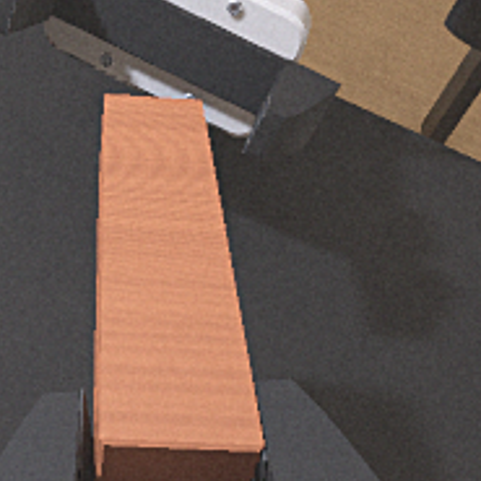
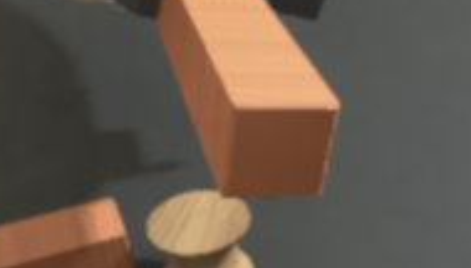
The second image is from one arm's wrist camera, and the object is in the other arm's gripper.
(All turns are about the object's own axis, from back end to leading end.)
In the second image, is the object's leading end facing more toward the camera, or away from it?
toward
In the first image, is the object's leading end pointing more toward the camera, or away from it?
away
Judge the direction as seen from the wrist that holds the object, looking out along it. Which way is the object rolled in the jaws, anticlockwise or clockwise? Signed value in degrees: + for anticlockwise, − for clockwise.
-9
